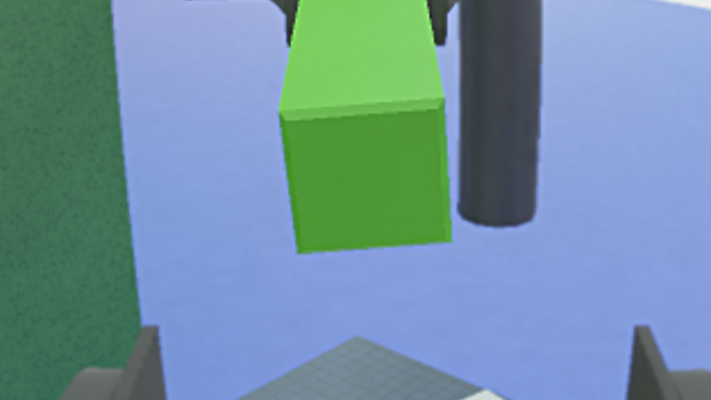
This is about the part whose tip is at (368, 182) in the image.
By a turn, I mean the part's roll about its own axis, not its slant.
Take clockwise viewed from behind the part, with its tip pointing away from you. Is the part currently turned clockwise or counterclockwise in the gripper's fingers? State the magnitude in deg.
clockwise, 4°
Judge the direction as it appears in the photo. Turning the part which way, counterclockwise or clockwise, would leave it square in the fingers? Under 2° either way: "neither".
clockwise
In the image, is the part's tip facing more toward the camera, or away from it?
toward
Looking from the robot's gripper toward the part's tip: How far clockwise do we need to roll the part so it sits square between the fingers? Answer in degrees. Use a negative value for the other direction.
-4
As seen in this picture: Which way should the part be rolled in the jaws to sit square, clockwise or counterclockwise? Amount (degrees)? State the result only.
clockwise, 4°
